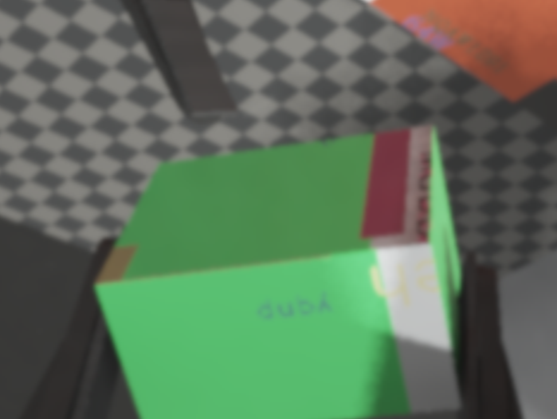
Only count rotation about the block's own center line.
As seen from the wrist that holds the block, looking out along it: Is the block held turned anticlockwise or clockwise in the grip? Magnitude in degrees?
14° anticlockwise
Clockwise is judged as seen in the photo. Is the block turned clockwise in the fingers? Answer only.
No
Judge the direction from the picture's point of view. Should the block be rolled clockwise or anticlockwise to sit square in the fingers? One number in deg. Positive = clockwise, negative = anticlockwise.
+14
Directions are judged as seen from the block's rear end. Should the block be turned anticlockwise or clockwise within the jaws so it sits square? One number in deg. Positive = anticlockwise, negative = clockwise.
-14
